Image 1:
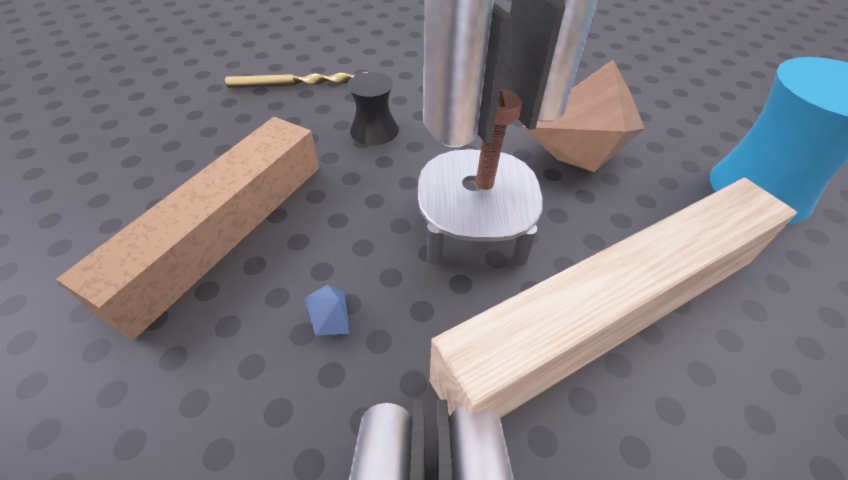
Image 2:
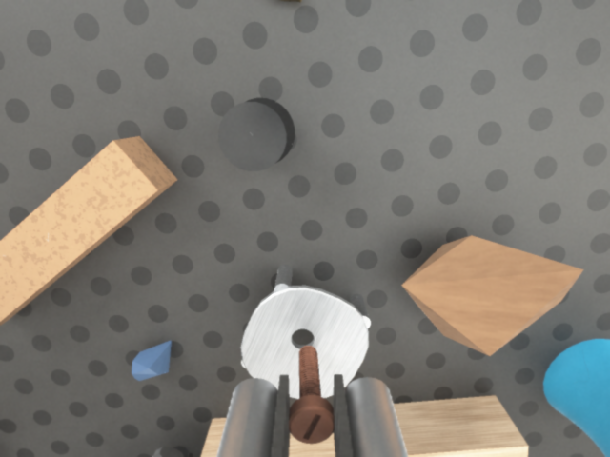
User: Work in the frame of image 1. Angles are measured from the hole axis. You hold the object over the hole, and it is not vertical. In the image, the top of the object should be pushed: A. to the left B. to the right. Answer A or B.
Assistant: A

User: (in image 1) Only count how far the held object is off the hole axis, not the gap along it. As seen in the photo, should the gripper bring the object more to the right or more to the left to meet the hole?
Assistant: It should bring it more to the left.

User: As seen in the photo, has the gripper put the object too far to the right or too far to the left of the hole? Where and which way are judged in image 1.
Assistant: It has put it too far to the right.

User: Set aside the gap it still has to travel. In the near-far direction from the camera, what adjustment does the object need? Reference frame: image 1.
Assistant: Move it farther from the camera.

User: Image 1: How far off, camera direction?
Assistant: 2.1 mm too close to the camera.
